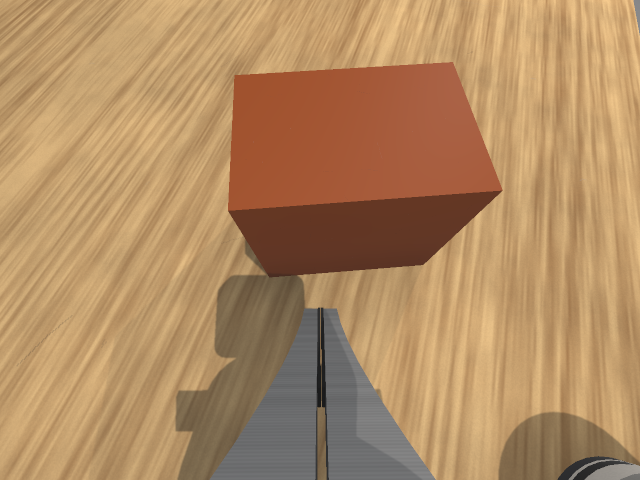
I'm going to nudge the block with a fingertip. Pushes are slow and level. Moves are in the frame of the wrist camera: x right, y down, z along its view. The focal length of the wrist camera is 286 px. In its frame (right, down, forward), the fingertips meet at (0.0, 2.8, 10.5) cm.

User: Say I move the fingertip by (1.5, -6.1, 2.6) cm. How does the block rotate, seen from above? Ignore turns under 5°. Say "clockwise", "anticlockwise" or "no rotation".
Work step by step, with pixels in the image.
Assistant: The push goes from (320, 315) to (353, 167).
In the image, it goes mostly up.
The center of mass is at (346, 187). Projected to the push's height, it's at (348, 169).
The push's line passes through the center of mass.
Pushing up, through the center of mass, slides it with almost no turn.
Answer: no rotation
